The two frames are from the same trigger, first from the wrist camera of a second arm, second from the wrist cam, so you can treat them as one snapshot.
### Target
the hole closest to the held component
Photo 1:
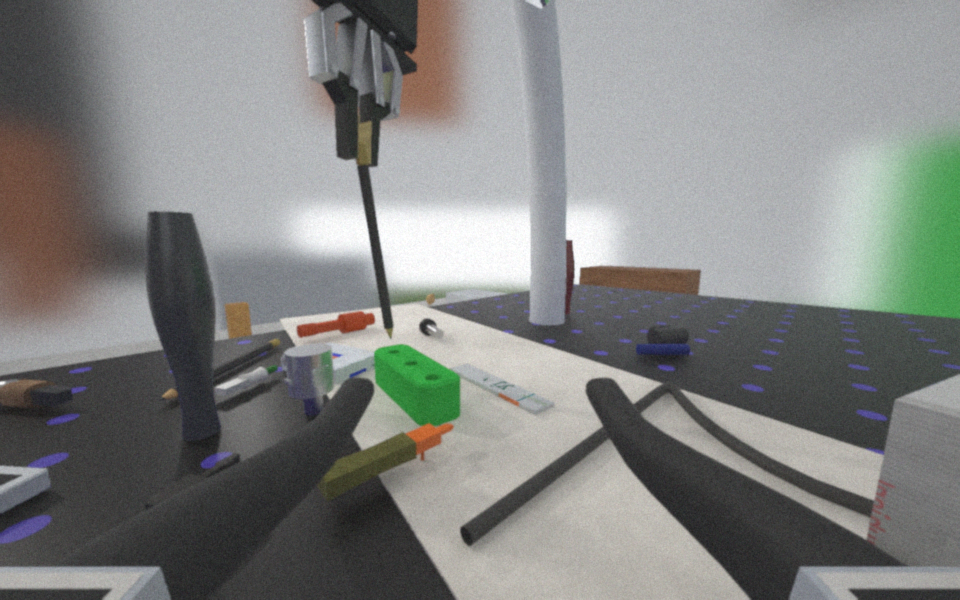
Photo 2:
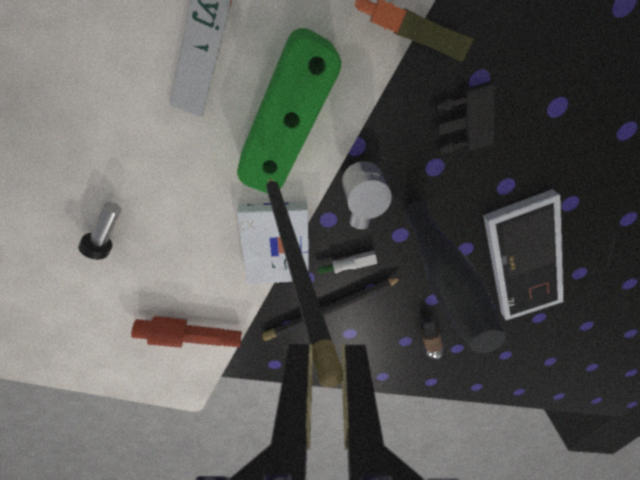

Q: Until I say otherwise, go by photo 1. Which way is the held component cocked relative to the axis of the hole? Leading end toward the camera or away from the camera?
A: Away
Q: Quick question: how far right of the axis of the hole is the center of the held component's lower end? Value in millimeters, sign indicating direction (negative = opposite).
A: -2.1
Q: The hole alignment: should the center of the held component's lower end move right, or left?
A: Right
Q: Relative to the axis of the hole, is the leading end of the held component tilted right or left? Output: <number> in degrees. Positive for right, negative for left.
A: 6
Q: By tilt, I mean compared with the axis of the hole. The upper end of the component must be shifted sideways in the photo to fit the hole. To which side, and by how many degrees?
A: Right, 6°
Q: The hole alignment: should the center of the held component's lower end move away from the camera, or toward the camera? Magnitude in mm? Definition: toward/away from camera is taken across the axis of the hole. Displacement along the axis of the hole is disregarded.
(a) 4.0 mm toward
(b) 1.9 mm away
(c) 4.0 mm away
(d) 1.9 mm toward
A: d
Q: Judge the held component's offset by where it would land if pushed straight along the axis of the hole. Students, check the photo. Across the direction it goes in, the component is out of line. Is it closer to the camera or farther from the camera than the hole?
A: Farther
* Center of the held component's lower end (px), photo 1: (390, 339)
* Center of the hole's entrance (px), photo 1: (394, 351)
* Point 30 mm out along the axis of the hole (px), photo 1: (392, 310)
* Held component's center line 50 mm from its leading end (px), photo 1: (380, 272)
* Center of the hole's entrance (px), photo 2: (269, 167)
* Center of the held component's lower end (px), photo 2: (269, 178)
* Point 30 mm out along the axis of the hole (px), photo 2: (268, 192)
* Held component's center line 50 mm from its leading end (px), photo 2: (284, 226)
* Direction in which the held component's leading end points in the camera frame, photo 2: [-0.24, -0.57, 0.79]
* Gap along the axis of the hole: 8.7 mm
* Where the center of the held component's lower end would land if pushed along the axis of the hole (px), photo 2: (270, 171)
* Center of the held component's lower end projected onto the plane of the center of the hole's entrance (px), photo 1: (391, 350)
